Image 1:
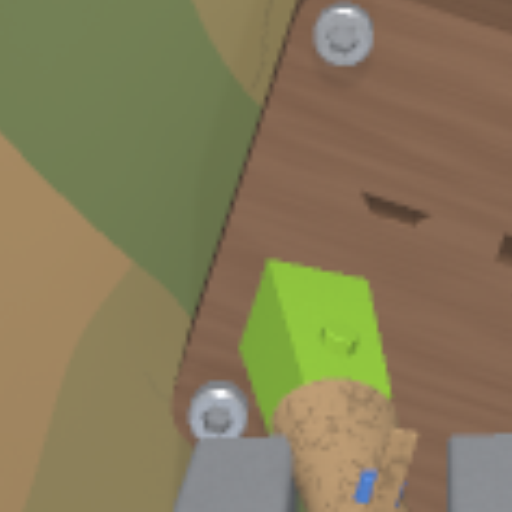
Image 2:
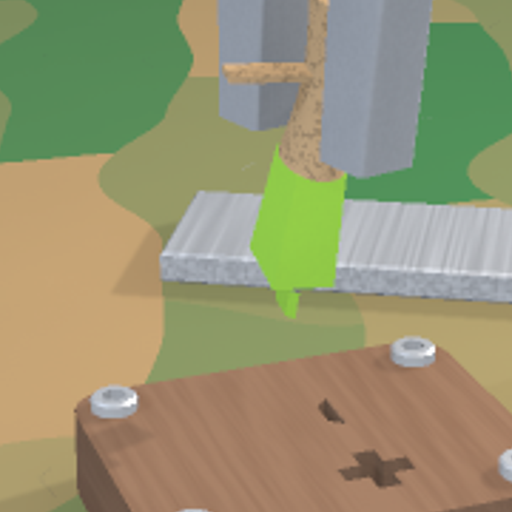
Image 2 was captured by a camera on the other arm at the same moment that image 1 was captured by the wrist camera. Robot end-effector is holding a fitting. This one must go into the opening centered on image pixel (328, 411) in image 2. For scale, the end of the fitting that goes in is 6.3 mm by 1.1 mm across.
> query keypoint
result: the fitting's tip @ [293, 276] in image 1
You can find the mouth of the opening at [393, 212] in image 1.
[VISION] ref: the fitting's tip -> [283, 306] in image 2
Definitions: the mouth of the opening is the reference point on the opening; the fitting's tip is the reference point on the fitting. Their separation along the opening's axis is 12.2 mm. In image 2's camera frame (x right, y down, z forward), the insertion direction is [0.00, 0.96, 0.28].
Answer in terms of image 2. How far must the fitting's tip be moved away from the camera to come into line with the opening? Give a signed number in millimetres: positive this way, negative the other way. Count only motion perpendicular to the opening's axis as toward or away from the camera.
-7.7
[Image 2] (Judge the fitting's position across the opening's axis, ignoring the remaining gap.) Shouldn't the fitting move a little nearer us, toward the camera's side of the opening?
Yes
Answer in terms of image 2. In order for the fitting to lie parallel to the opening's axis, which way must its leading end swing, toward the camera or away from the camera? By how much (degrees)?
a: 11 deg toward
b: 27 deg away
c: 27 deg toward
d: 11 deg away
a
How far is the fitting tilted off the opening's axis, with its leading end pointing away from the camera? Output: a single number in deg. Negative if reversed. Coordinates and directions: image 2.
11
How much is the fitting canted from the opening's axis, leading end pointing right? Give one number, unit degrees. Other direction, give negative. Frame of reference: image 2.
-9
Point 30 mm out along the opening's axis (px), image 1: [384, 389]
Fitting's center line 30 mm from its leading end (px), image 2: [318, 120]
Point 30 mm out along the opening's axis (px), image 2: [329, 206]
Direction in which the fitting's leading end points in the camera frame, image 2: [-0.16, 0.88, 0.44]
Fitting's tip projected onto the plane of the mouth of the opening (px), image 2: [284, 386]
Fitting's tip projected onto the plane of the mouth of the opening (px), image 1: [303, 212]
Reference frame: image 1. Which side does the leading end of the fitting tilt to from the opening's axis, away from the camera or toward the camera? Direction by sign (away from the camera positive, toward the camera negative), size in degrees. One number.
2
